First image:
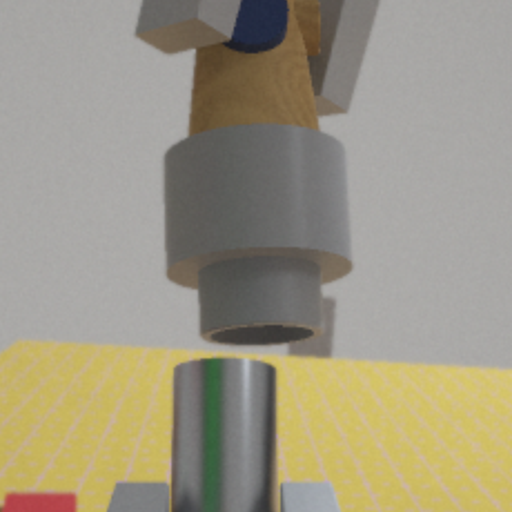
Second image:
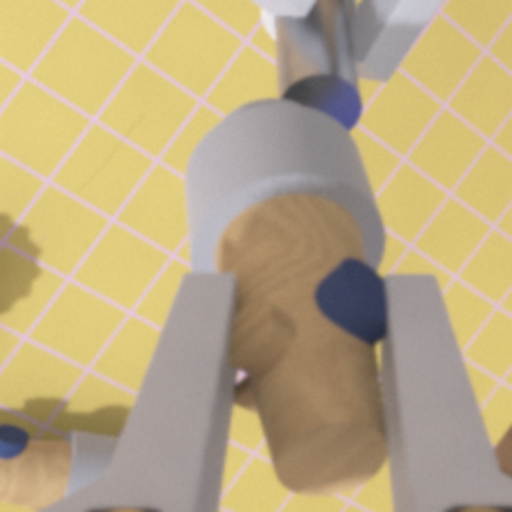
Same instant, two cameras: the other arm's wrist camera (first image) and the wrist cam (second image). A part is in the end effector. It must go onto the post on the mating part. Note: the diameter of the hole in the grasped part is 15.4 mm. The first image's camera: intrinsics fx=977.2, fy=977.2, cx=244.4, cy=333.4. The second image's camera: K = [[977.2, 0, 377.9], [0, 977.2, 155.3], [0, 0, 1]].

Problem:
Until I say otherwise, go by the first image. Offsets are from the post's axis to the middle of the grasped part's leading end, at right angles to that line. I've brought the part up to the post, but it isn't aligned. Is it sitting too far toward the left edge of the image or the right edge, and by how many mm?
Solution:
The right edge, 5.3 mm
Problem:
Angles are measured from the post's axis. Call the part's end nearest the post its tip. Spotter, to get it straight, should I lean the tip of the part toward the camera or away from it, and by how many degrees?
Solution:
Toward the camera, 6°
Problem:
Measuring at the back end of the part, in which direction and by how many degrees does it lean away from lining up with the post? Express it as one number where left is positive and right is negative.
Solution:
+2°
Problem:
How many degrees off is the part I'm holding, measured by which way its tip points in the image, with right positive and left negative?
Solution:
2°
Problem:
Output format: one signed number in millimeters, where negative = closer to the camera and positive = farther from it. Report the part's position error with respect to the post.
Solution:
7.5
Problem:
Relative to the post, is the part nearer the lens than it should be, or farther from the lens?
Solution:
Farther
